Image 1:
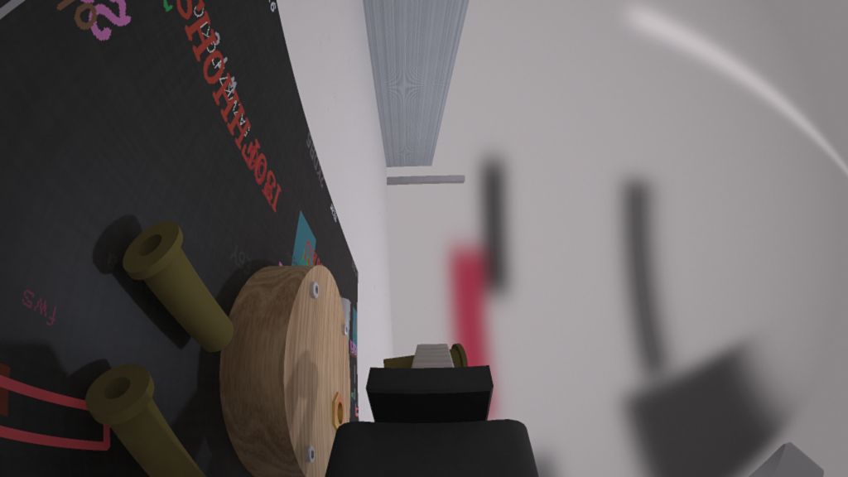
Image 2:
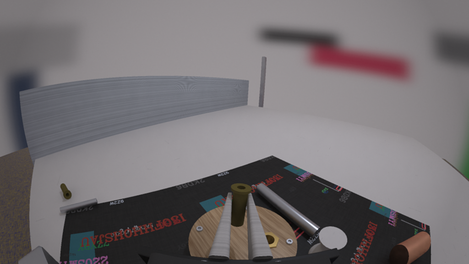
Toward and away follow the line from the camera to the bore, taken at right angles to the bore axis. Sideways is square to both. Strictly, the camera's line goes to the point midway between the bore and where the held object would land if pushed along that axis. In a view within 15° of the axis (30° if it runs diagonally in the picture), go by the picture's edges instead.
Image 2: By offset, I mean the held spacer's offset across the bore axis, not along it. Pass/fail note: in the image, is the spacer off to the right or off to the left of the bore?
Off to the left

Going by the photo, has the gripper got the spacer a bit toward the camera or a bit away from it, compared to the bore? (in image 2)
A bit toward the camera, 7.3 mm.

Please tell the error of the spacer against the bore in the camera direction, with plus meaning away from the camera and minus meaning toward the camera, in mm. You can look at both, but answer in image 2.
-7.3 mm

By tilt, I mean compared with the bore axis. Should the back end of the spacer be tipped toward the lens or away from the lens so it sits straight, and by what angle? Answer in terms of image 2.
Toward the lens, 11.1°

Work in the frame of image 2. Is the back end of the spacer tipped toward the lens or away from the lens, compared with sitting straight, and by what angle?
Away from the lens, 11.1°

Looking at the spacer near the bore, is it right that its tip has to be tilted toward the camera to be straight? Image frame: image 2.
No
